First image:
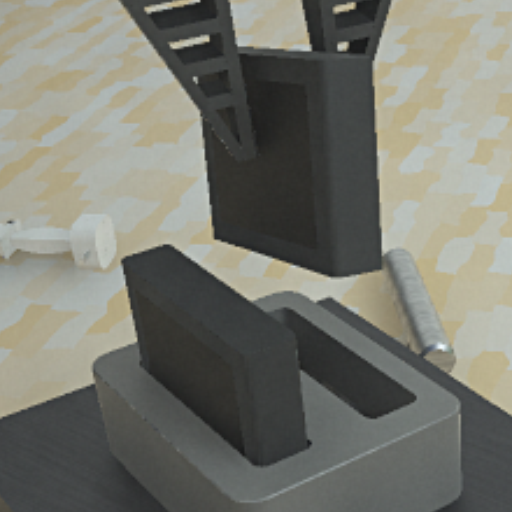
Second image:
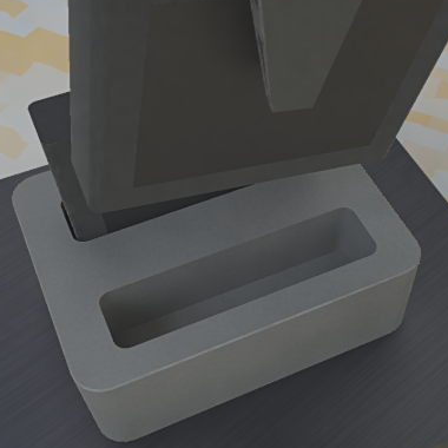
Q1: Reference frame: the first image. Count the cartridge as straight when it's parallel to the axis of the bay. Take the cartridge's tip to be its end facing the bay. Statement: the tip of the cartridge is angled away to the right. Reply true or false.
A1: false

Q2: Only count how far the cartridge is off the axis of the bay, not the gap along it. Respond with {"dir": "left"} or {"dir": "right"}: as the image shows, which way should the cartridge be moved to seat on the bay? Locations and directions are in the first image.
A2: {"dir": "right"}

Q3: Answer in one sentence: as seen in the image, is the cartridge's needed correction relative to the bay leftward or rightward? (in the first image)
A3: Its needed correction is rightward.

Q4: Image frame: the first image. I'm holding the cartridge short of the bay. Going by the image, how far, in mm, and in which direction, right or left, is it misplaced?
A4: 5.0 mm, left

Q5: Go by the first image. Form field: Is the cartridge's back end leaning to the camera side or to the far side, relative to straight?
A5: The back end leans 14° to the far side.

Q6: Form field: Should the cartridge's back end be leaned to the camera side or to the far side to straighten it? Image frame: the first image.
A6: The back end should be leaned 14° to the camera side.

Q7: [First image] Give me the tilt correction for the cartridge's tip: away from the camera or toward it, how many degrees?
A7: Away from the camera, 14°
